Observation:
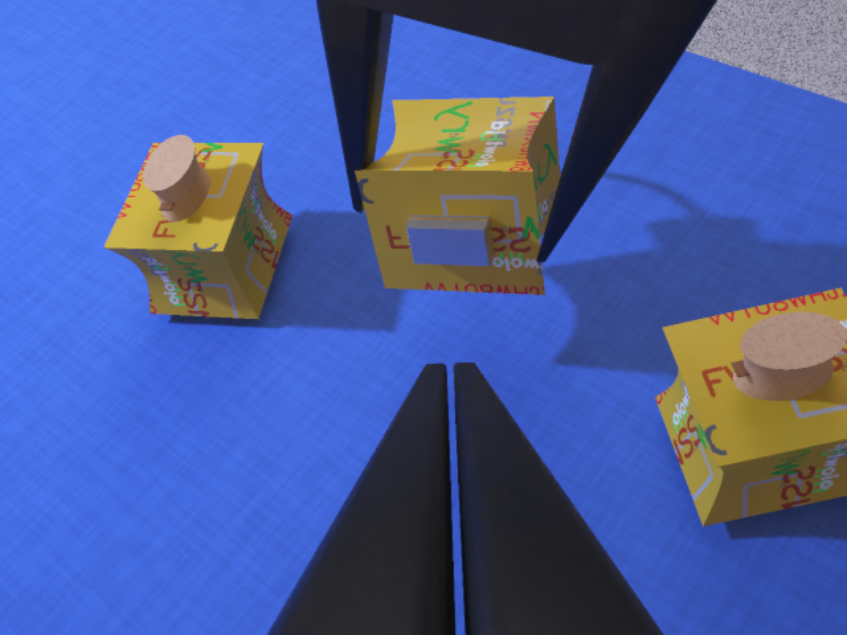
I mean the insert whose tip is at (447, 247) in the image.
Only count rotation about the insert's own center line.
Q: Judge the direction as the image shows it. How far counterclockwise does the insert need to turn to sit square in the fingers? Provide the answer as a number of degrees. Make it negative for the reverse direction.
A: -16.9
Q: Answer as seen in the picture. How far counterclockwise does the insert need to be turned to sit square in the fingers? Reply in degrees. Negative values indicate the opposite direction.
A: -16.9
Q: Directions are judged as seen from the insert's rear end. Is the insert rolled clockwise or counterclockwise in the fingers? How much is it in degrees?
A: clockwise, 16.9 degrees
